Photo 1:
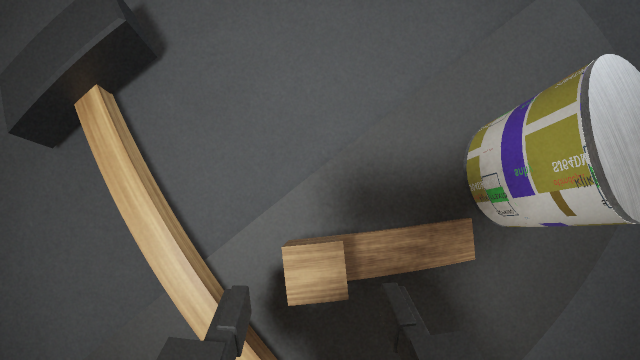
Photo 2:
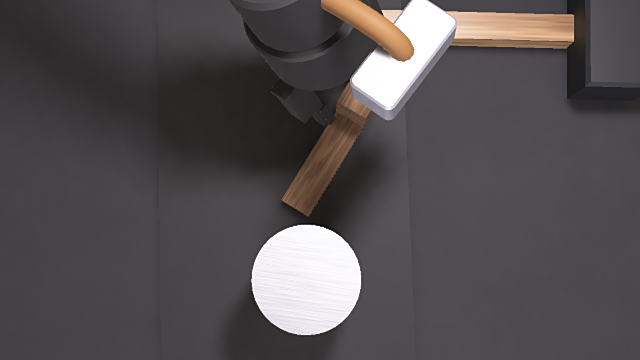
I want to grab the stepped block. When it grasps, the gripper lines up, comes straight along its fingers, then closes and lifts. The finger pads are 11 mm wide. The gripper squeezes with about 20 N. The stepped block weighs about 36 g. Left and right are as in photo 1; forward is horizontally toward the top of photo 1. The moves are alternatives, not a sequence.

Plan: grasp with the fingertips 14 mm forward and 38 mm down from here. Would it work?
Yes.

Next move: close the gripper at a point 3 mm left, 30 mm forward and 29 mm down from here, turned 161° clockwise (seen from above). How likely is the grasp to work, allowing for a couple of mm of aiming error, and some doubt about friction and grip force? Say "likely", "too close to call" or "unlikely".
unlikely

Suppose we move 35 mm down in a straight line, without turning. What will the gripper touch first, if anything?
Nothing

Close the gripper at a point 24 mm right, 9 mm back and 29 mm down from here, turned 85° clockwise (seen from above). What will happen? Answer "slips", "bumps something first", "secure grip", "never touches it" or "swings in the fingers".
bumps something first

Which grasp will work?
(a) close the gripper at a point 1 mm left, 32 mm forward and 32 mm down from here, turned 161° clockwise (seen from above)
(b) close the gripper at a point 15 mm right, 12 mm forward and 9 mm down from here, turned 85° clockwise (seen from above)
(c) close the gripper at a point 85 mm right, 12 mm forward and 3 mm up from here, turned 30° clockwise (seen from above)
(b)

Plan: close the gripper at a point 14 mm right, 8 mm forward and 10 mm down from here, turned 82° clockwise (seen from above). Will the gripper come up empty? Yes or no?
No

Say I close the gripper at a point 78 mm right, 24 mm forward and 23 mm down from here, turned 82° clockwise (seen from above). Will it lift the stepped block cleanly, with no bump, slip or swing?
No

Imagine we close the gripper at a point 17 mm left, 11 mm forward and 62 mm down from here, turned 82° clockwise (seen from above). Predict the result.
A finger hits the table on the way in.

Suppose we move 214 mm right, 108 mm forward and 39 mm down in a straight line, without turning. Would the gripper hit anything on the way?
Yes
